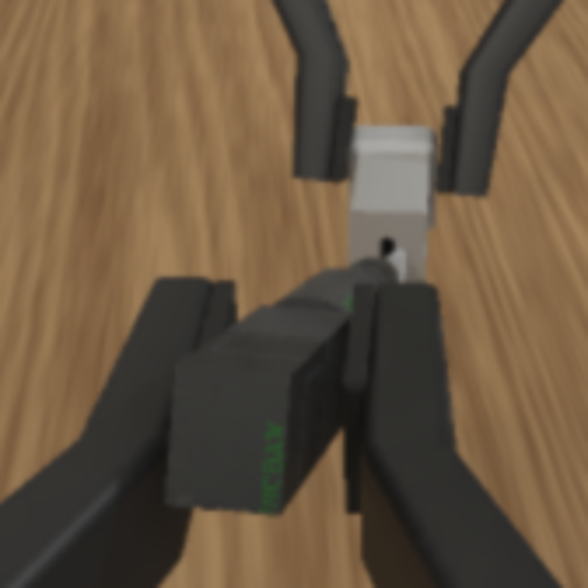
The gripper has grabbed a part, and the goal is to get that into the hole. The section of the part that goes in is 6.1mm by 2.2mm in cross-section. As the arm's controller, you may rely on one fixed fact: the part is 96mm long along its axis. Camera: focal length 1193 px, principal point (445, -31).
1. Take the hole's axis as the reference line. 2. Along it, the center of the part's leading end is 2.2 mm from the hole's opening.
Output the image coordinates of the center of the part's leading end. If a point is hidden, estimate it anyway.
(400, 266)
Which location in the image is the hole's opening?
(387, 253)
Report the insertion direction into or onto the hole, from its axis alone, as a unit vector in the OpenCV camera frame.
[0.01, -0.41, 0.91]
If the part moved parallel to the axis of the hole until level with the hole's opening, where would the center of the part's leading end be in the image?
(401, 257)
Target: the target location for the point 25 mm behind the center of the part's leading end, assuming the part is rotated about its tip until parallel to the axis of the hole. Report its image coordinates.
(393, 373)
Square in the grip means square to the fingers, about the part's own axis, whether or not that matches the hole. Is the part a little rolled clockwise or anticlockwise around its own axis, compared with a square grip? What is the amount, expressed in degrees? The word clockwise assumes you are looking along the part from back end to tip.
Can't tell exactly from this view: somewhere between 7° clockwise and 21° anticlockwise. A closer look or another angle would help.
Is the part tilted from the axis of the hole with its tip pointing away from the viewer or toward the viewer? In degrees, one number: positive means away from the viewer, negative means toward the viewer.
29
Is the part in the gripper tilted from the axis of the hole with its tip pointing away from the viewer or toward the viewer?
Away
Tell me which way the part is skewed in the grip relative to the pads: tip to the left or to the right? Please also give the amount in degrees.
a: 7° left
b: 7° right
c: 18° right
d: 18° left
b
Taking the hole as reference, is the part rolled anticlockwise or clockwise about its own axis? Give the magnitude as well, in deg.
Unclear from this view: somewhere between 12° clockwise and 17° anticlockwise. A closer look or another angle would help.
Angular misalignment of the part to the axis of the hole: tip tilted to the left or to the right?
Right
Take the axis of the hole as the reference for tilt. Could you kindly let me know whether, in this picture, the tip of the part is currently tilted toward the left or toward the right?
The tip is tilted toward the right.
